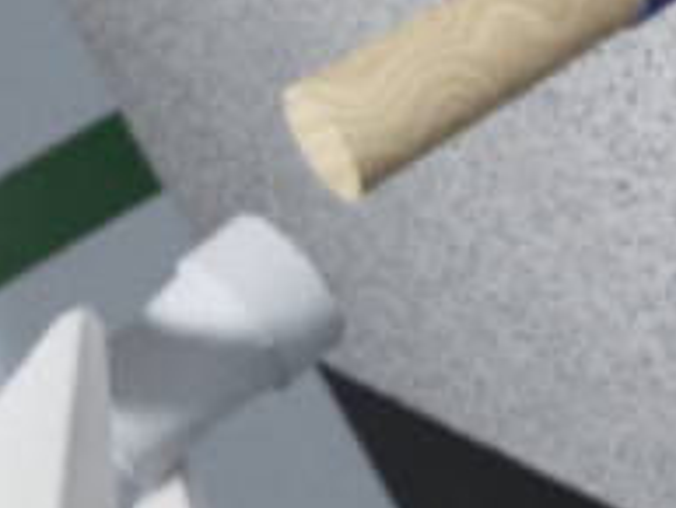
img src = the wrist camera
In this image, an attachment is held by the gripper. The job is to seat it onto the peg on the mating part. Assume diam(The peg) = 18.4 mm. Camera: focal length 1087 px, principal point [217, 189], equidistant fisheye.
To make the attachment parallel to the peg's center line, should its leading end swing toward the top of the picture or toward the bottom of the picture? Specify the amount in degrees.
Down, 7°
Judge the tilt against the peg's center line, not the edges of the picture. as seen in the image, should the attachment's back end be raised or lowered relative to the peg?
it should be raised.
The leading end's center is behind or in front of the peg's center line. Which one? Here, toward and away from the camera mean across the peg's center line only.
Behind
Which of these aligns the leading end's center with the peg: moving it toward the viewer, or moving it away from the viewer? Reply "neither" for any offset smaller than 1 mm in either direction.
Toward
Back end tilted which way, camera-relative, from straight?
Toward the camera.
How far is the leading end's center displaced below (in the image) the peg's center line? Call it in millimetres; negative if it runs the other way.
+14
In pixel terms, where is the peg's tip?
[321, 145]
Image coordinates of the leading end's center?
[289, 279]
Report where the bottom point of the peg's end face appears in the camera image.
[355, 200]
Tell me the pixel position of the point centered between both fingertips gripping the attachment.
[128, 397]
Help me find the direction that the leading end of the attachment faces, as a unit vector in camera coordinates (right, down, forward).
[0.76, -0.58, 0.31]
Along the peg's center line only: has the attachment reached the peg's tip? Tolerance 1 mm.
No
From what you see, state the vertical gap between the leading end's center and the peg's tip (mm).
12 mm
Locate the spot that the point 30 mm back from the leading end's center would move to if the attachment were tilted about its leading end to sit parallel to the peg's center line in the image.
[111, 389]
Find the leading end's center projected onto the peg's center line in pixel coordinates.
[247, 189]
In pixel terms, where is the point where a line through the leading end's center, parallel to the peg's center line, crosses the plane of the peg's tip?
[359, 235]
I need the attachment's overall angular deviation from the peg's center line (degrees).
9°
